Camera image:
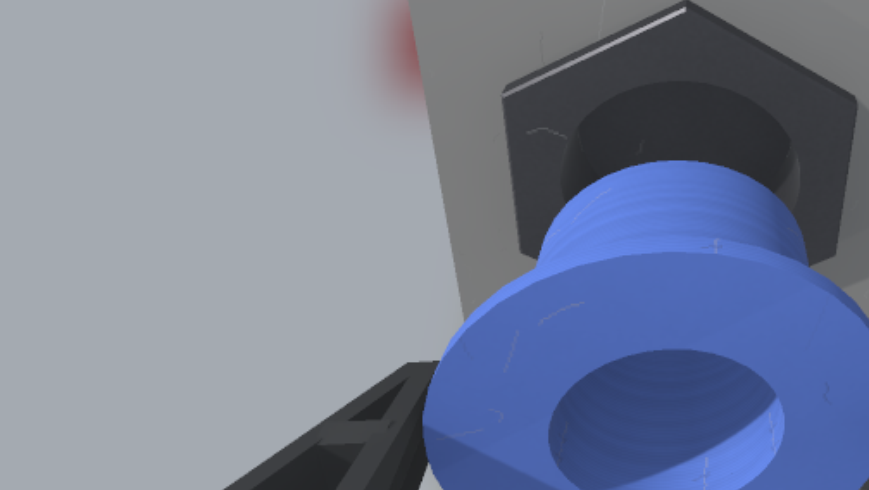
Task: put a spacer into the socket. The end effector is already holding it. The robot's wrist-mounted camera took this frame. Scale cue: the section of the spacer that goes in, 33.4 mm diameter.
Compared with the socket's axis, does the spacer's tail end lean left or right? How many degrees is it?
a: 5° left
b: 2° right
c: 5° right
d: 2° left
b
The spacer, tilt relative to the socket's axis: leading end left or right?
Left
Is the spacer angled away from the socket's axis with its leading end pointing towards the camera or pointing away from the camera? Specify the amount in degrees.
Away, 3°
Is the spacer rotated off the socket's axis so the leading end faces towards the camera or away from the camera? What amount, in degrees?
Away, 3°
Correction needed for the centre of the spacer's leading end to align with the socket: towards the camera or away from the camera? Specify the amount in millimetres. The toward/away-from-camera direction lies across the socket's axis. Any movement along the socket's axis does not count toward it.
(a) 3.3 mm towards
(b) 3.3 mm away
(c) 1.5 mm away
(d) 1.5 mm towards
a
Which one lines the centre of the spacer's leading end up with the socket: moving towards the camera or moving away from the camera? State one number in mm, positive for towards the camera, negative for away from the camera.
3.3
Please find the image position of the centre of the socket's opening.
(682, 183)
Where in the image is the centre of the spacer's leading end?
(675, 271)
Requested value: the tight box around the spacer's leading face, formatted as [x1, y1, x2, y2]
[539, 161, 806, 366]
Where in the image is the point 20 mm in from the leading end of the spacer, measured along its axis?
(669, 414)
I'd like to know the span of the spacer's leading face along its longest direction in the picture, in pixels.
266 px
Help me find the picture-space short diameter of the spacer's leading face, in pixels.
205 px
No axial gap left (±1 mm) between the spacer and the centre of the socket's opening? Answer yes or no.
No
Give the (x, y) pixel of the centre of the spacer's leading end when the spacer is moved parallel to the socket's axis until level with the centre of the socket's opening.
(682, 202)
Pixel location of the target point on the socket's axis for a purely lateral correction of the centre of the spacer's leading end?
(675, 251)
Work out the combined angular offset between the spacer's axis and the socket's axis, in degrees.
4°
